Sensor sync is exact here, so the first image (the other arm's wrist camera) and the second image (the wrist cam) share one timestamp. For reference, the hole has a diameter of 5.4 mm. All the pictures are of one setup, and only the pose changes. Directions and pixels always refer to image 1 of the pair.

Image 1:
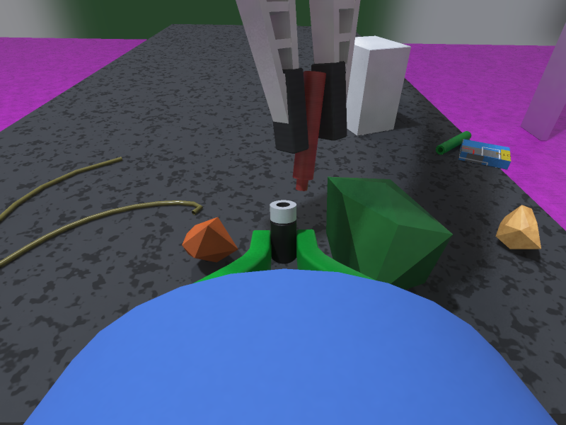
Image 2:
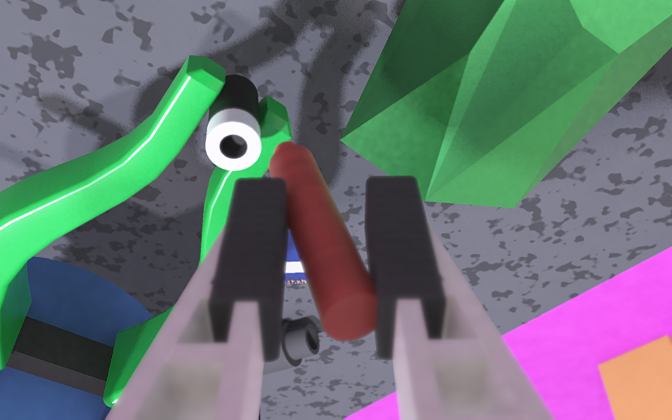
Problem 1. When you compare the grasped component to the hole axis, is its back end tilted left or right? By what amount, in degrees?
Right, 6 deg
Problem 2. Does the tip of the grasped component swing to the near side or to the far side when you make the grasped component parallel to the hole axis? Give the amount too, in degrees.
Far side, 5 deg
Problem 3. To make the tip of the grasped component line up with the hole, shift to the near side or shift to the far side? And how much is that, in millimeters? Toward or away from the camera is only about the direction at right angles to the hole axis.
Near side, 6.5 mm
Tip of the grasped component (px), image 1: [301, 189]

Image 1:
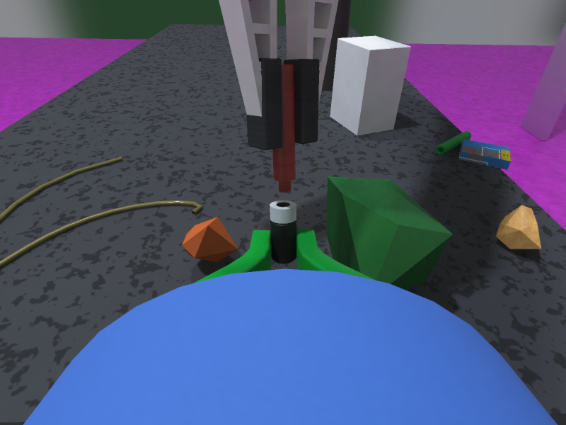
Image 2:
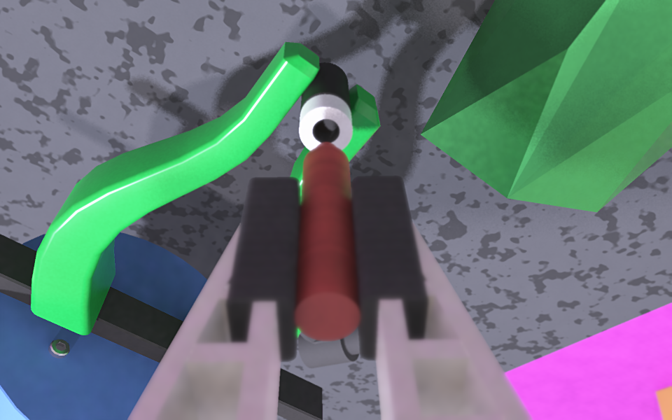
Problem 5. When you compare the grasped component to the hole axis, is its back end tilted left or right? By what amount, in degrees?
Left, 1 deg
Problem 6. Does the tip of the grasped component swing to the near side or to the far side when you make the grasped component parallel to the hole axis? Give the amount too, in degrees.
Far side, 1 deg
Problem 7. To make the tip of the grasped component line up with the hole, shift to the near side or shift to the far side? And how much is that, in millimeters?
Far side, 1.2 mm
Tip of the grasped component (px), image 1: [285, 191]
